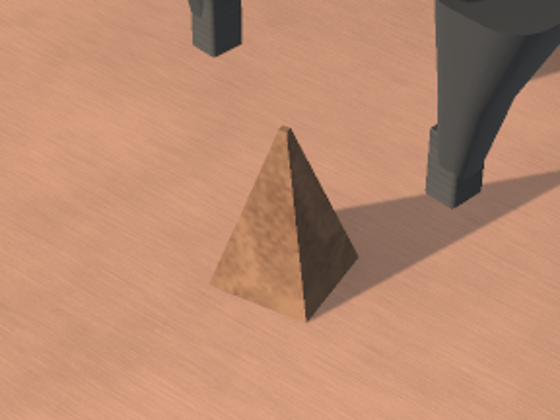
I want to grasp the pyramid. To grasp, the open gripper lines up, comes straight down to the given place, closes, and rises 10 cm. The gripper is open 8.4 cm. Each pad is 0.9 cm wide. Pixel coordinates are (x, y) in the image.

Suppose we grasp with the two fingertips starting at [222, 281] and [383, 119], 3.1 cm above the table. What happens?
It's held firmly, and lifts cleanly.
